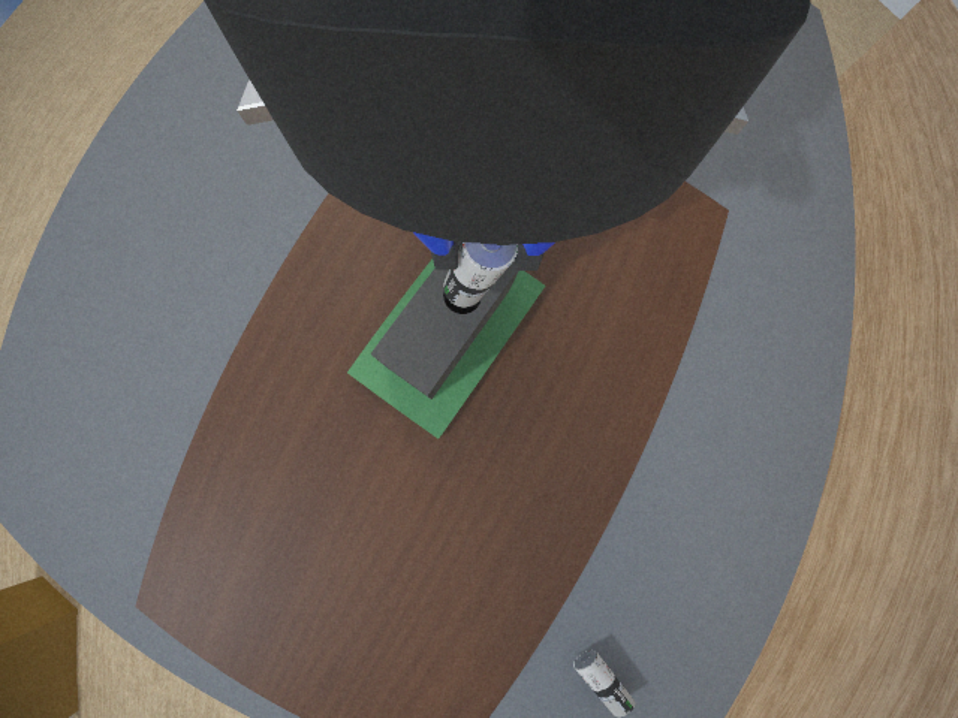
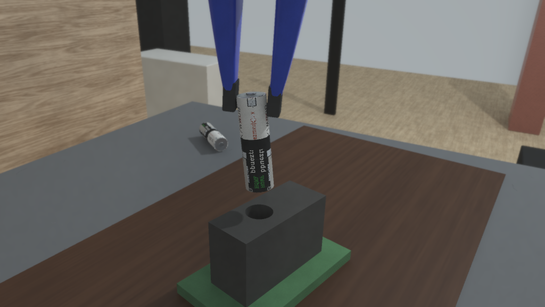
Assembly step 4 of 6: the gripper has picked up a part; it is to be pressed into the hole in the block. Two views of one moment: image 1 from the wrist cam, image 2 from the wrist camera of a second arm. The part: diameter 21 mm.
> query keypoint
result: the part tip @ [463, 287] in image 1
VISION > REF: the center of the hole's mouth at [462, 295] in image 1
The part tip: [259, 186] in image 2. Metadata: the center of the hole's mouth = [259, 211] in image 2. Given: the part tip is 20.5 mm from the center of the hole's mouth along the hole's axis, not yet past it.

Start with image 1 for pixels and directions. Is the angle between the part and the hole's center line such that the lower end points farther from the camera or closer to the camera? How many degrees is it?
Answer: Farther, 3°

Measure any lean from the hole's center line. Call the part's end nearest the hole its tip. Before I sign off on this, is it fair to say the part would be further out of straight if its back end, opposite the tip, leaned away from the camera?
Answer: No

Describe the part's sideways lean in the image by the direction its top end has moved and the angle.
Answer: Right, 6°
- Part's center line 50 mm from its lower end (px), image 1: [481, 259]
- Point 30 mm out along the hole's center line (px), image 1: [464, 278]
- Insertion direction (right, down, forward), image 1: [-0.07, 0.13, 0.99]
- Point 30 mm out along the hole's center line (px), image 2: [259, 176]
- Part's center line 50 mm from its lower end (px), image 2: [253, 122]
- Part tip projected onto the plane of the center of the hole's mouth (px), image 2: [259, 210]
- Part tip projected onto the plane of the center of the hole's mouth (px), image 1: [462, 298]
